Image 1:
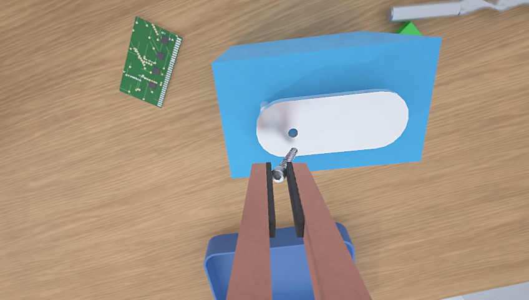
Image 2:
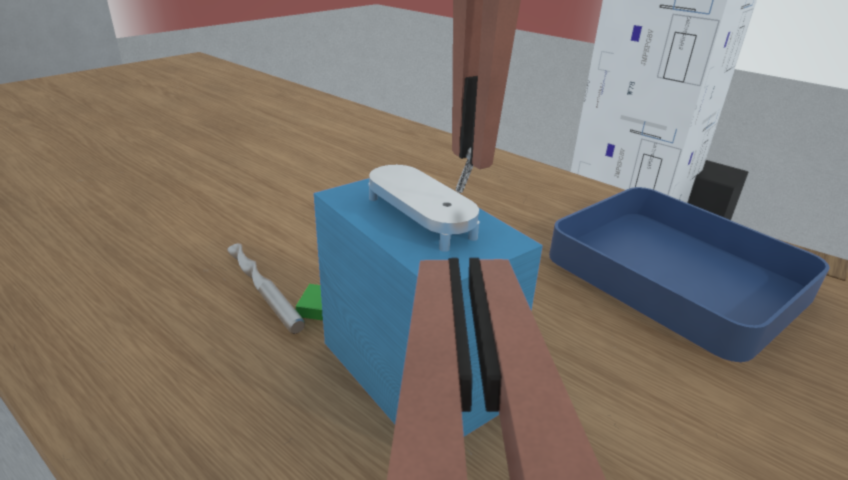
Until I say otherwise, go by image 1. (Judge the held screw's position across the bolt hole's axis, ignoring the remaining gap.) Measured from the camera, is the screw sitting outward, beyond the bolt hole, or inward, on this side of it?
Outward
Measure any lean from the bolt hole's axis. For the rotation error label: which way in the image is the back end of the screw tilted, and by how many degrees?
Left, 21°
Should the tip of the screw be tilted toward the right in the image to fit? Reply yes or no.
no
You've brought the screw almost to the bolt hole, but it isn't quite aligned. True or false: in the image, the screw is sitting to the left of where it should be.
True
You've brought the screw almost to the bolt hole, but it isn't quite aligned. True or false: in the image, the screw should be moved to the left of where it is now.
False
